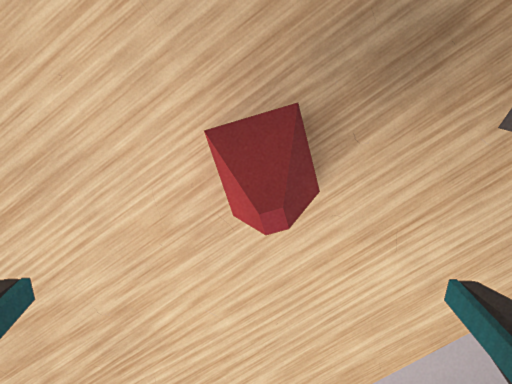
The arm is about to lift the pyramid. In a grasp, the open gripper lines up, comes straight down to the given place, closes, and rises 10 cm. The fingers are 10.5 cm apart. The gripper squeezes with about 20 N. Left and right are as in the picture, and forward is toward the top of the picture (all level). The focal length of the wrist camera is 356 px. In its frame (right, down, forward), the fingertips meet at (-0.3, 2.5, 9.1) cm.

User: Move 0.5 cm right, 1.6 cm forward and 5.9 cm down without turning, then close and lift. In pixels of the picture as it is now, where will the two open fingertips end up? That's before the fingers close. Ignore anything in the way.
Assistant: (122, 163) and (388, 167)

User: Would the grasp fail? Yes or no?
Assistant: Yes

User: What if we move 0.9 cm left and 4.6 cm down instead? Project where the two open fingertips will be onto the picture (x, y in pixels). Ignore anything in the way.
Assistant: (78, 213) and (357, 216)

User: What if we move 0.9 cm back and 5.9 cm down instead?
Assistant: (118, 220) and (368, 222)

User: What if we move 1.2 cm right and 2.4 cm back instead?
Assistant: (96, 360) and (470, 359)
